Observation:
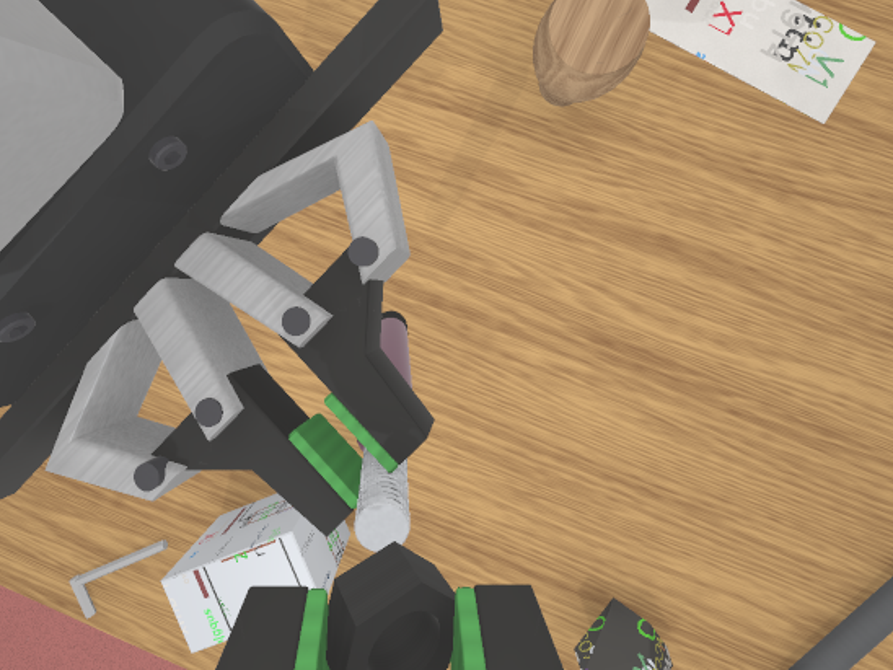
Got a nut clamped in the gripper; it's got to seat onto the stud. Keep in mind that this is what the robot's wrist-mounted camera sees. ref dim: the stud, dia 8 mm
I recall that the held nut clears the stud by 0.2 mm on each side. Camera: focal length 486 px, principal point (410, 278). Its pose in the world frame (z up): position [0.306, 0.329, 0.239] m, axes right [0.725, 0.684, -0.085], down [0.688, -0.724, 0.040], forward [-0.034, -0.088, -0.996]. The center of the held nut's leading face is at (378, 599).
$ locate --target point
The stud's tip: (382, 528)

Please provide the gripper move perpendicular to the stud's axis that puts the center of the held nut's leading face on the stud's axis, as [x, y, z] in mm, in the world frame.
[0.0, 0.0, 0.0]
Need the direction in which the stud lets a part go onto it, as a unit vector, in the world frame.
[-0.16, 0.00, -0.99]
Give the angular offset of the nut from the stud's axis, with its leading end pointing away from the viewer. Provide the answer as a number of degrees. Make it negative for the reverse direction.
-1
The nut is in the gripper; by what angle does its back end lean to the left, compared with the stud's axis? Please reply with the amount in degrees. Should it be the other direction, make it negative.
-26
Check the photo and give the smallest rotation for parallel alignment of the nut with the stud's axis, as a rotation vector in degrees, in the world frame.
[15, -20, -2]
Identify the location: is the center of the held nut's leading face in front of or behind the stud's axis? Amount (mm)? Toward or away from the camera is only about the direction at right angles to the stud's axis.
0.0 mm
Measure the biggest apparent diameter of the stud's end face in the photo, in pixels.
55
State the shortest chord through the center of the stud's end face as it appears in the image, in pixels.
50
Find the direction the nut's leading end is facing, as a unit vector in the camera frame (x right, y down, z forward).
[-0.46, -0.17, 0.87]
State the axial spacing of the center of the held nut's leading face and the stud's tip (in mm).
12.4
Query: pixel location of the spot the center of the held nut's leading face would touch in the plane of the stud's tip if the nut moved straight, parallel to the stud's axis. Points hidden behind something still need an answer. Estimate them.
(382, 528)
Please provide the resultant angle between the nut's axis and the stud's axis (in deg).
26
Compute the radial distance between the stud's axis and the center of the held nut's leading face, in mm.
0.0
